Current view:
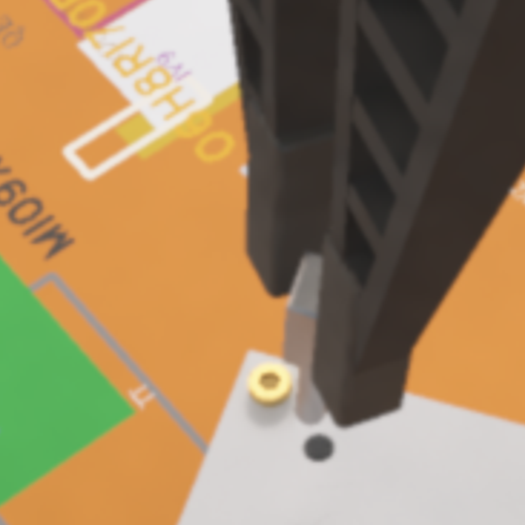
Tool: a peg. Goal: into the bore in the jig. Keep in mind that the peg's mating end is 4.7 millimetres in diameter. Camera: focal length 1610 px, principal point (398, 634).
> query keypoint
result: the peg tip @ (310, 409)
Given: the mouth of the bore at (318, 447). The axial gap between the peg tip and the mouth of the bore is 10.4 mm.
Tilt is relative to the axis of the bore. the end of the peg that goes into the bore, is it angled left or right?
left

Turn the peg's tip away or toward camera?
toward

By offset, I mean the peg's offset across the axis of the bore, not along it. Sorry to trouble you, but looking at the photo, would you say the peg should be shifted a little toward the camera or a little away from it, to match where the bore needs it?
toward

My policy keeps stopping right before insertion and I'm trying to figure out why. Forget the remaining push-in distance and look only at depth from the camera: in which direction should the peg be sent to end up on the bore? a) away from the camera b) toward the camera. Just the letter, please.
b

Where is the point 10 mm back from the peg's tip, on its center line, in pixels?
(313, 390)

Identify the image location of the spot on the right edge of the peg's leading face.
(326, 408)

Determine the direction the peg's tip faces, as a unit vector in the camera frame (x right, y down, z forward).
[-0.09, 0.14, 0.99]

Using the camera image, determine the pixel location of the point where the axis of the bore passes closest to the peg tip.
(315, 414)

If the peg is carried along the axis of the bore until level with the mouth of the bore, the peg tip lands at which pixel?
(314, 443)
